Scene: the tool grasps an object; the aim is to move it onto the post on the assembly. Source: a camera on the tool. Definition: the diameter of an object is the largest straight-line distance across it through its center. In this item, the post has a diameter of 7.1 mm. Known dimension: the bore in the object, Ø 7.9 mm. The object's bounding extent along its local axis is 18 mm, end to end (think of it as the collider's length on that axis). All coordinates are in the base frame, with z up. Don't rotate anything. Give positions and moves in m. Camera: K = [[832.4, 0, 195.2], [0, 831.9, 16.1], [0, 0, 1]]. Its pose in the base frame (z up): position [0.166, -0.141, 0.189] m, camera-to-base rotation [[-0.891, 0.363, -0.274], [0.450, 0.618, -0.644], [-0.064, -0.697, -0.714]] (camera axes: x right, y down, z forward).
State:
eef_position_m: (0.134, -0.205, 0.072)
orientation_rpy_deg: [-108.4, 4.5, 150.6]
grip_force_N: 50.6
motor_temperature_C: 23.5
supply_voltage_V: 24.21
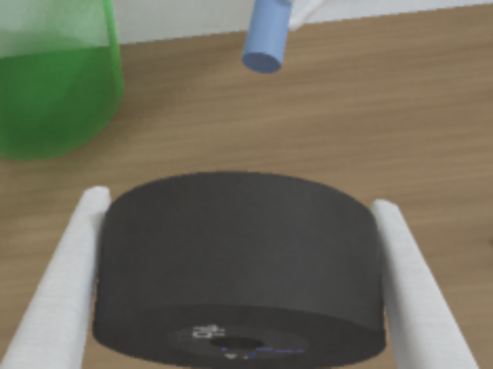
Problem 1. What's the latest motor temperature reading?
23.5 C
